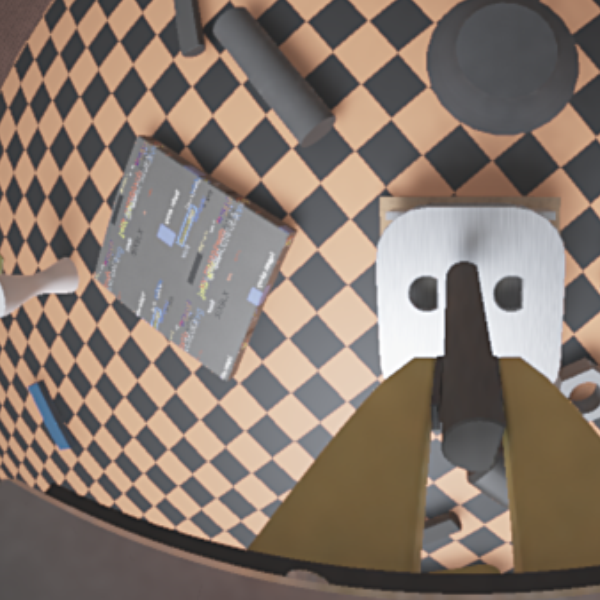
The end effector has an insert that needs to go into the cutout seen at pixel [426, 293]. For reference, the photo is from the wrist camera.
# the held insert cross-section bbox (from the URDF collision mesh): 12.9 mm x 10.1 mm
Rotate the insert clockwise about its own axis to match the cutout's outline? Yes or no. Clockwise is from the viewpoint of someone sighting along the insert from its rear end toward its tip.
no
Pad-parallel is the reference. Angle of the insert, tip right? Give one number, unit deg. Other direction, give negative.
-2
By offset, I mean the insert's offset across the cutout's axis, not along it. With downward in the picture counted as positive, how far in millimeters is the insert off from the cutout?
-9 mm
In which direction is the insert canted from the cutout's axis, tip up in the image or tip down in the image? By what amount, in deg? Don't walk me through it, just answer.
8 degrees up
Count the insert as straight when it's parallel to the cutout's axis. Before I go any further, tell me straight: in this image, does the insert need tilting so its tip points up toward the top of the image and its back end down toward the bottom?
No
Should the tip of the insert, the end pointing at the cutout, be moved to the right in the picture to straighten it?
Yes
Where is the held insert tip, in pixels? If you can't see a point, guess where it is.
(464,278)
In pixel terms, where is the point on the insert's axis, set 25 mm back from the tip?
(466,308)
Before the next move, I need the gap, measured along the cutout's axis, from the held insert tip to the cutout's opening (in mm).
12
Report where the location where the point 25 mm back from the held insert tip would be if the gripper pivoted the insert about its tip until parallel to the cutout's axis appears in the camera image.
(463,297)
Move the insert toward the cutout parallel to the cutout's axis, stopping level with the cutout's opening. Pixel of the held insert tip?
(464,271)
